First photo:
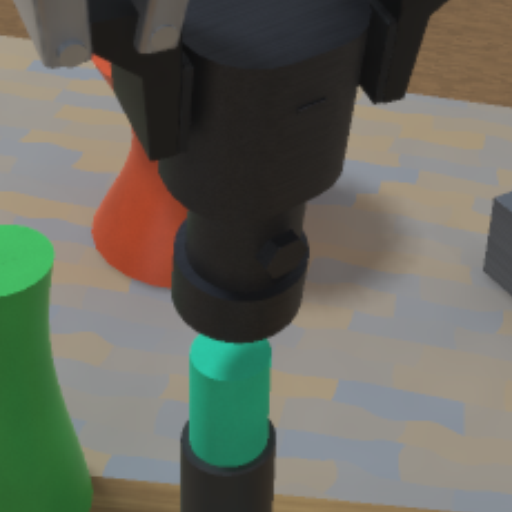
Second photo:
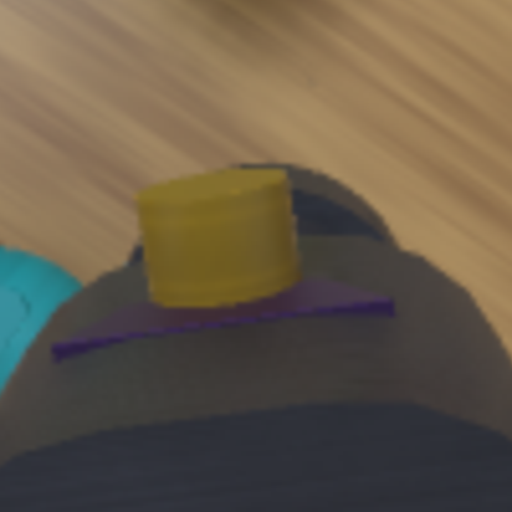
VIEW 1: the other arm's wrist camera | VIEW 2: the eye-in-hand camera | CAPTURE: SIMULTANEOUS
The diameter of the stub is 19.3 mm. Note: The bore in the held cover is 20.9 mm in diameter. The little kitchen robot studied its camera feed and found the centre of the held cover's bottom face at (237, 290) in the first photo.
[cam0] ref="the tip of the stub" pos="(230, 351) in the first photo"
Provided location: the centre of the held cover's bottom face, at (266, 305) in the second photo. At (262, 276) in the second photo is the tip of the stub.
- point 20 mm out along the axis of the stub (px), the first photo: (232, 284)
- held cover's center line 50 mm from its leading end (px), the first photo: (256, 128)
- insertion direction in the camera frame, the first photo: [-0.06, 0.89, 0.45]
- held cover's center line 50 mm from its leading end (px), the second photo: (261, 483)
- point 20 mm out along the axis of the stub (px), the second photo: (265, 284)
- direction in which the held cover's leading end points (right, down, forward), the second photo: [-0.02, -0.25, 0.97]
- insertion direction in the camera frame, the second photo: [-0.05, -0.06, 1.00]
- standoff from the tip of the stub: 20.1 mm
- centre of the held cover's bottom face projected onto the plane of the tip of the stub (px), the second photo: (262, 295)
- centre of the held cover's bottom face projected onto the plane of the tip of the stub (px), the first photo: (235, 357)

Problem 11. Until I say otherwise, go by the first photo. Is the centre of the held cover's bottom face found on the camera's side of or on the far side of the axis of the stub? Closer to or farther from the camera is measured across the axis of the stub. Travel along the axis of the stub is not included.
camera's side

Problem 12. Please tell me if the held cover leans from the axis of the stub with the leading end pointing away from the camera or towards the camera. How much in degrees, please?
away, 11°

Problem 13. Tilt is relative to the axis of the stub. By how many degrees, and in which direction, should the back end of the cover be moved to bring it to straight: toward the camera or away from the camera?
11°, away from the camera

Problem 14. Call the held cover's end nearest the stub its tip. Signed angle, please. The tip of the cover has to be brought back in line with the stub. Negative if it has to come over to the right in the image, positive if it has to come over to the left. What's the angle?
-3°

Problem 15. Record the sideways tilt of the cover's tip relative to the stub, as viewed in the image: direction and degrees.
Left, 3°

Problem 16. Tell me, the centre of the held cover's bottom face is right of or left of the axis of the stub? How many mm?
right, 1.1 mm

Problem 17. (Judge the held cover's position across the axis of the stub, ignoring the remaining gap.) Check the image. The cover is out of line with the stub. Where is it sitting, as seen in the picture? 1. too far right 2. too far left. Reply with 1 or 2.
1
